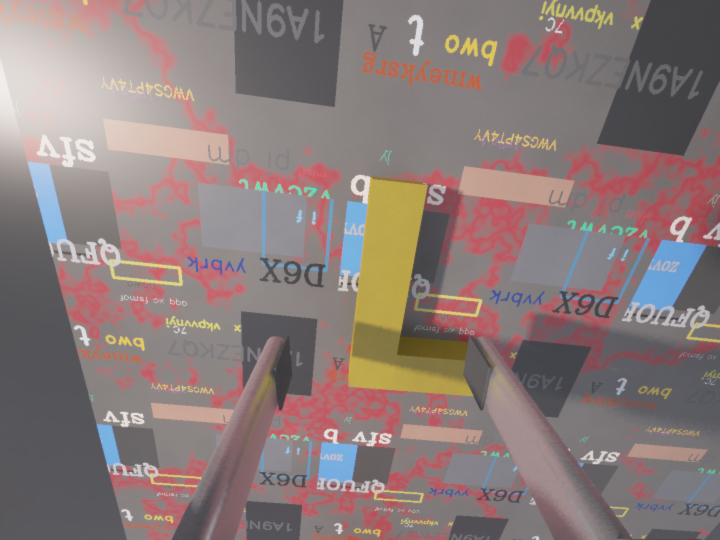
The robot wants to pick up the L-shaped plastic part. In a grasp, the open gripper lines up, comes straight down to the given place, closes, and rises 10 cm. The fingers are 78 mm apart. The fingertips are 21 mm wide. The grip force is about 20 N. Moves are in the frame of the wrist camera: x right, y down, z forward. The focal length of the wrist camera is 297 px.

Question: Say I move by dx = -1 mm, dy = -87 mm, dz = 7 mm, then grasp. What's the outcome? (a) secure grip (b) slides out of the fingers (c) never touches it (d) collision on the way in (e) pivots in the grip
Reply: a

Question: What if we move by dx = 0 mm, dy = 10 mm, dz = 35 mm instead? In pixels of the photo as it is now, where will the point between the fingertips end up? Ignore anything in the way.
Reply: [374, 356]

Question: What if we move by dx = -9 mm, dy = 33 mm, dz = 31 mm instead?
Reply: [359, 399]

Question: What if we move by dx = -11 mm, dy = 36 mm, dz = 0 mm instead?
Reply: [354, 437]

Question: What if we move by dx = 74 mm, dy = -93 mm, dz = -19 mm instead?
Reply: [576, 127]

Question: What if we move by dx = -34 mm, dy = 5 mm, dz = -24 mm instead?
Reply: [290, 389]

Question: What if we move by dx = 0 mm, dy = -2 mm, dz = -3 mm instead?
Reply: [379, 353]

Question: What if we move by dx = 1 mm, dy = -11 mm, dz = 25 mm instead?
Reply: [377, 321]

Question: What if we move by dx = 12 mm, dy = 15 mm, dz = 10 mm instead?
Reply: [401, 379]
